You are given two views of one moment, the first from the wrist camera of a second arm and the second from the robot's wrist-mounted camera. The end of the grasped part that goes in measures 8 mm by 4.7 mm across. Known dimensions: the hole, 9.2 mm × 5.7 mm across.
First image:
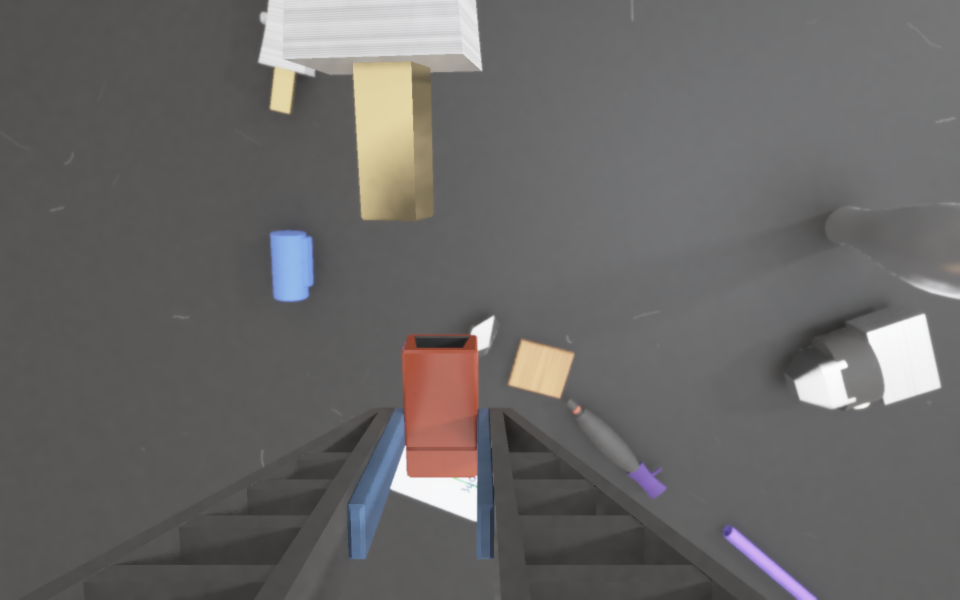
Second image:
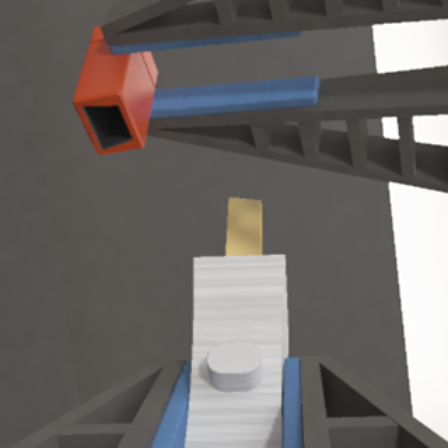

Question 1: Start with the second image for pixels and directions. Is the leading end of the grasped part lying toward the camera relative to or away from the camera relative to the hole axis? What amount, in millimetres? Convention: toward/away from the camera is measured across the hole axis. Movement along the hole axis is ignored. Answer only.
6 mm toward
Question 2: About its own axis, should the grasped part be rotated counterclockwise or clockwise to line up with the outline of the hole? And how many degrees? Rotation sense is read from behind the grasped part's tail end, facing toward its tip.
10° counterclockwise
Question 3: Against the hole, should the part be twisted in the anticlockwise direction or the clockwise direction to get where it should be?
anticlockwise
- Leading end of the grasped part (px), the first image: [395, 218]
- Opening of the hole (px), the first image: [441, 341]
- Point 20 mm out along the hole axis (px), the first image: [438, 224]
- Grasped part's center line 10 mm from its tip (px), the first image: [391, 127]
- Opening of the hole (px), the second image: [109, 125]
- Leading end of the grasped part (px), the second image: [246, 215]
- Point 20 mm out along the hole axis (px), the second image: [89, 207]
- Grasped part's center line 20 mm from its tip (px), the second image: [243, 324]
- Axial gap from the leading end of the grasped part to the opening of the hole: 24 mm
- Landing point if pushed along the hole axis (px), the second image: [249, 117]
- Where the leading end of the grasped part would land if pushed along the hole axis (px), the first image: [402, 405]
